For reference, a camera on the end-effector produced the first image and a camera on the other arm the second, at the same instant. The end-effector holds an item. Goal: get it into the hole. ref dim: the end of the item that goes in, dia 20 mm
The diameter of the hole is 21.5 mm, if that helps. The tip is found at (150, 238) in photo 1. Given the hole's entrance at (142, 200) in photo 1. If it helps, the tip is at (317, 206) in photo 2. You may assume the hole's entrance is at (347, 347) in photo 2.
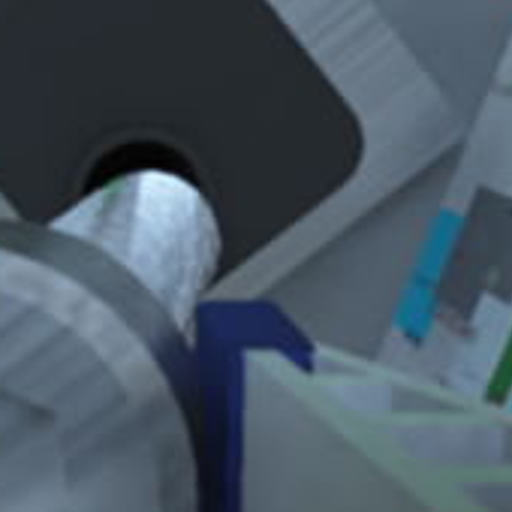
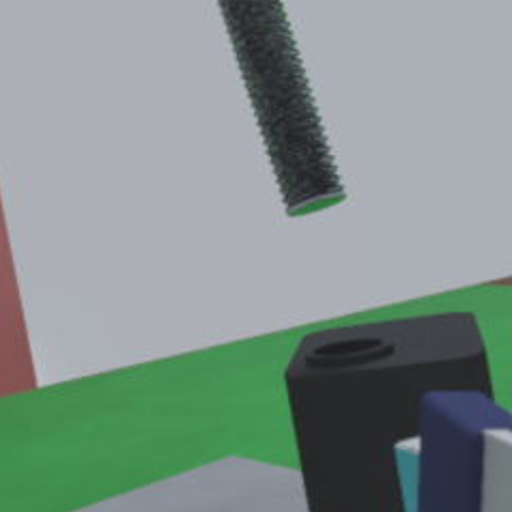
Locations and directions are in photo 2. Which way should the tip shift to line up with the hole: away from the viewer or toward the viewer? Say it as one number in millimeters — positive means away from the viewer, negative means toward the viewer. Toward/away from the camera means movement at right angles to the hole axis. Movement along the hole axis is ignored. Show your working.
Tip at (317, 206), hole at (347, 347)
Gap along the axis ≈ 43.7 mm
Pushed straight in, it lands at (341, 345)
Its miss has a component of 2.6 px away from the viewer
Scale that way ≈ 0.6 px/mm
Offset = 2.6 / 0.6 = 4.3 mm
=> -4.3
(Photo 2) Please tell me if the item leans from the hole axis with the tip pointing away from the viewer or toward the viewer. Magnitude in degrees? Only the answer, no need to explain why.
toward, 12°
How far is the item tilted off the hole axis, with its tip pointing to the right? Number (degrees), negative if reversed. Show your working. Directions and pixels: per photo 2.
Tip at (317, 206)
50 mm back along its center line: (268, 58)
If it were straight, that would be at (288, 45)
The difference has a component of 23.0 px to the left
At about 3.29 px/mm, that's 23.0 / 3.29 = 7.0 mm
Its rear end leans asin(7.0 / 50) = 8° that way, so its tip points to the right
=> +8
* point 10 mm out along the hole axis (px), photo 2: (342, 315)
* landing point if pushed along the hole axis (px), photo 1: (118, 189)
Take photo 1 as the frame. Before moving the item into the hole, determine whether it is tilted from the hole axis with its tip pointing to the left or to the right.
right
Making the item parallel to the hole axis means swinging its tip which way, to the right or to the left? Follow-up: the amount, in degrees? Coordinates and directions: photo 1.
left, 14°
